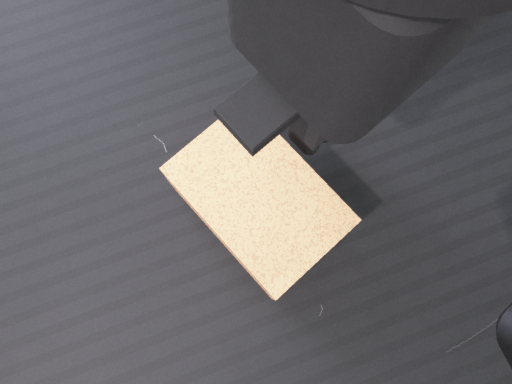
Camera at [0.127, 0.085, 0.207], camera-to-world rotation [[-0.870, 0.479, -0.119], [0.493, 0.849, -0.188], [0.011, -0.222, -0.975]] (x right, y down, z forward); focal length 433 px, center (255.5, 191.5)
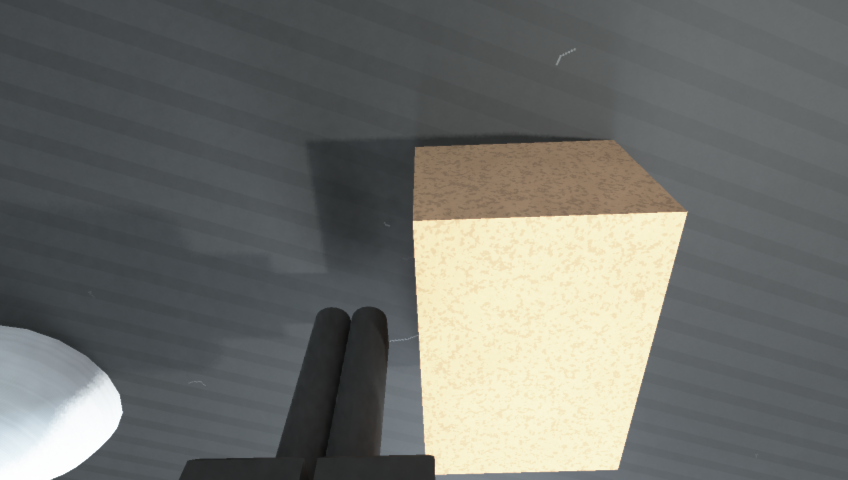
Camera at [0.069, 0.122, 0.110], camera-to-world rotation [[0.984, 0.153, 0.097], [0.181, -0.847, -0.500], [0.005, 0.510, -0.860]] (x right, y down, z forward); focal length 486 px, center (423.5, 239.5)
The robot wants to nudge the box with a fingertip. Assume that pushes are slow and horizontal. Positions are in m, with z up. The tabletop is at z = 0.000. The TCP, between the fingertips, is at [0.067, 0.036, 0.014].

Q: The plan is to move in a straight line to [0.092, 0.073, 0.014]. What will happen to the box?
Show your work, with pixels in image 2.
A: The push goes from [353, 332] to [482, 225].
In image 2, it goes mostly right.
The center of mass is at [518, 311]. Projected to the push's height, it's at [515, 300].
The push's line passes above the center of mass.
Pushing right, above the center of mass, turns it clockwise.
Answer: It slides, and turns clockwise by about 30° (seen from above).
